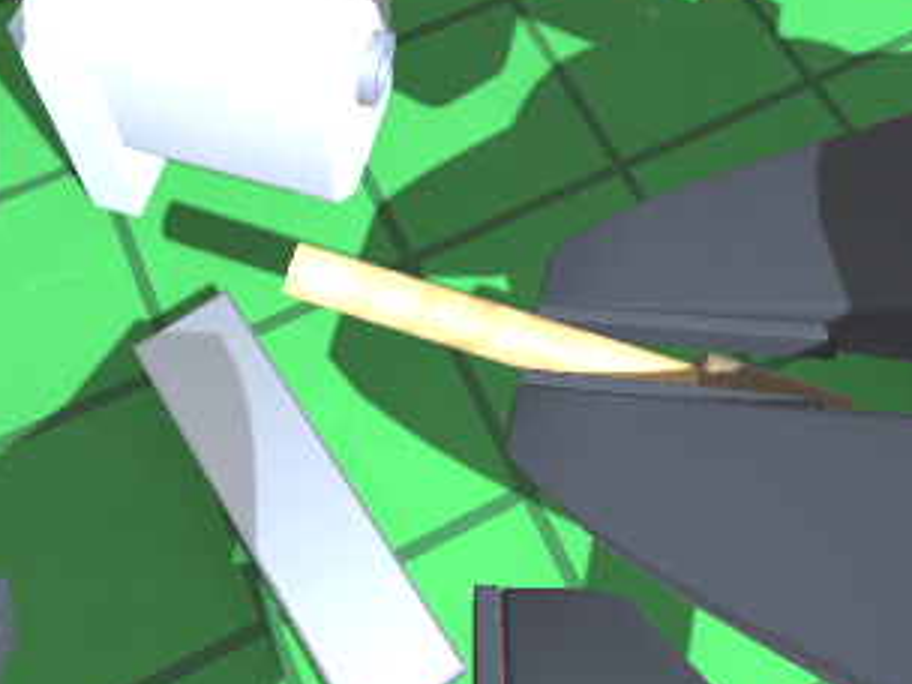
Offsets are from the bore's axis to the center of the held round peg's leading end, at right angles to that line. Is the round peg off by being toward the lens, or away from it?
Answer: Toward the lens, 32 mm.

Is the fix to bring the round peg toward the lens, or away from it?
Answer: Away from the lens, 32 mm.

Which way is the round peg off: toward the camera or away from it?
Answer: Toward the camera, 32 mm.

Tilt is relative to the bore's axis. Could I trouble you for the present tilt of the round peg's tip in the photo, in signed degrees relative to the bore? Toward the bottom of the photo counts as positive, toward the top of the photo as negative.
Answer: -3°

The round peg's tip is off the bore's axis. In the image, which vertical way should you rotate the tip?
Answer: Down

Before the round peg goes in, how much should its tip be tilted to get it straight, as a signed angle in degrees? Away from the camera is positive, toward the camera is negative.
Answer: +6°

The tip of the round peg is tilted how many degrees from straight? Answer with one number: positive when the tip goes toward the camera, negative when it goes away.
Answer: +6°

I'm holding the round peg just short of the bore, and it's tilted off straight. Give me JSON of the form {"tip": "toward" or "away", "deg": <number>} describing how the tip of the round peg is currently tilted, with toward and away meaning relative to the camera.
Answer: {"tip": "toward", "deg": 6}

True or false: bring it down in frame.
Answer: False

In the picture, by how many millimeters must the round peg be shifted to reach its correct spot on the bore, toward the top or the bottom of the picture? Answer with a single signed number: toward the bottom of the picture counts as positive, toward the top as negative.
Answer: -26 mm
